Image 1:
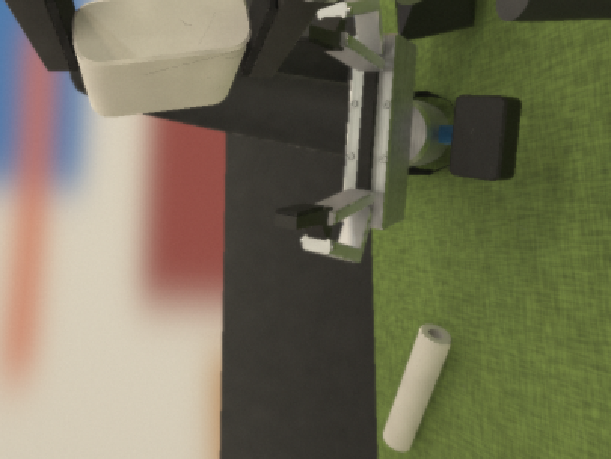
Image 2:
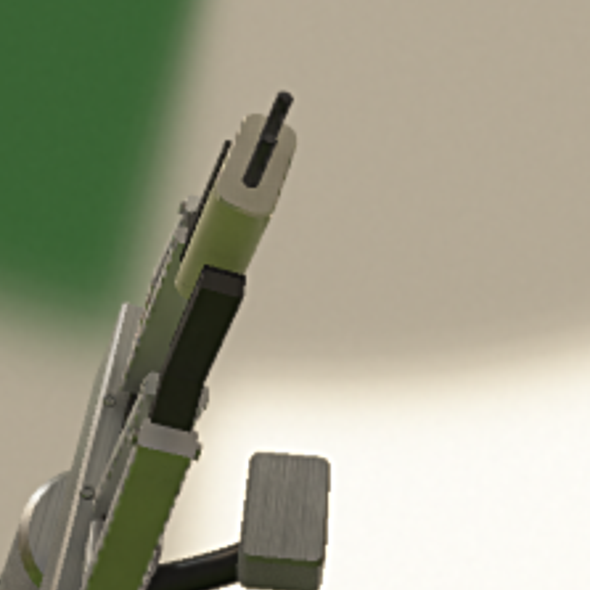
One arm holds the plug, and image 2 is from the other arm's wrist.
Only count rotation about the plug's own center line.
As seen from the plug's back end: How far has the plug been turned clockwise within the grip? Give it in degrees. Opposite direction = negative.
-9
